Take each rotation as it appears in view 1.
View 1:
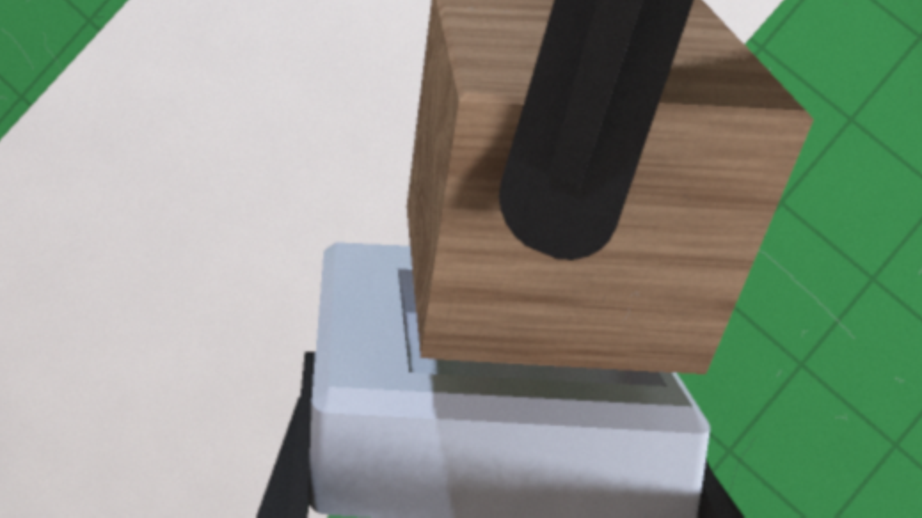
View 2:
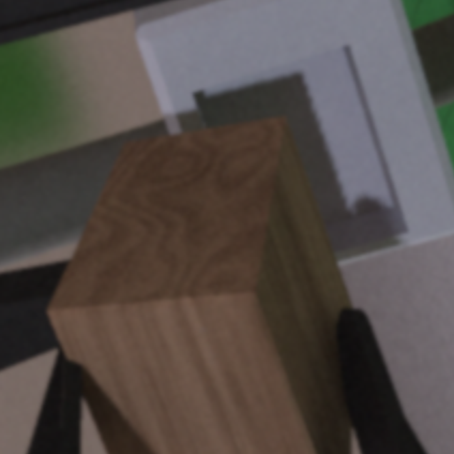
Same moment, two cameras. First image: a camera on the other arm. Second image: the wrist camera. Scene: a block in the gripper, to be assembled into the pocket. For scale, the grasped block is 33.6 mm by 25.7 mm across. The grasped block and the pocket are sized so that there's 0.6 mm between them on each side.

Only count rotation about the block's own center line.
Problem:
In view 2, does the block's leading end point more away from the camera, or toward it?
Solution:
away
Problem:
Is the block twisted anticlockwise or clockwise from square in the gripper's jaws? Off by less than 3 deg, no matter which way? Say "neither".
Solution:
anticlockwise
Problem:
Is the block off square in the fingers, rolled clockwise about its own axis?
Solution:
no
